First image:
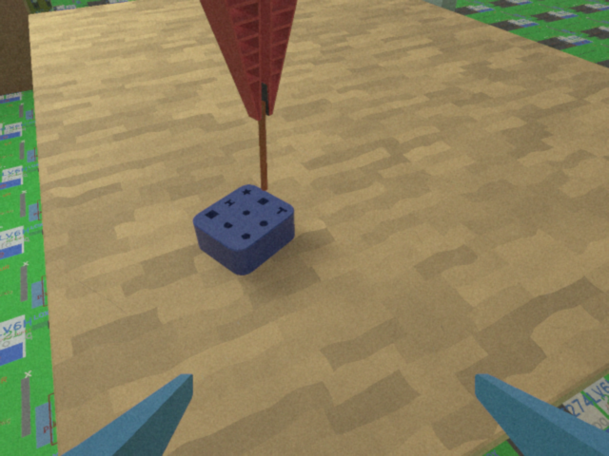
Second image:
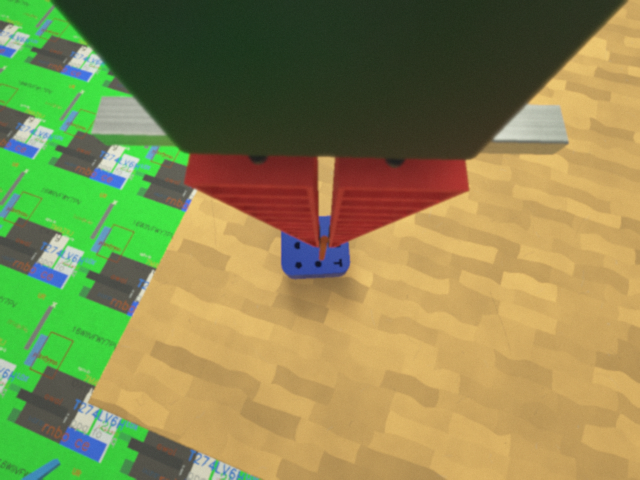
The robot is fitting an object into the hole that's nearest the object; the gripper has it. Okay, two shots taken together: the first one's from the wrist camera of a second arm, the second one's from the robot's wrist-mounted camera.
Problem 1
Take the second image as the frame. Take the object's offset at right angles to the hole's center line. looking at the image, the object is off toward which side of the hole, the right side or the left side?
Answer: the right side
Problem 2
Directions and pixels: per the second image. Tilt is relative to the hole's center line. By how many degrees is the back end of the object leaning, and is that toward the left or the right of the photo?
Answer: 2°, toward the right.
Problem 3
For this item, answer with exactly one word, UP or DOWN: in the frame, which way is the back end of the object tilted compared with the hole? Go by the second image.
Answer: DOWN
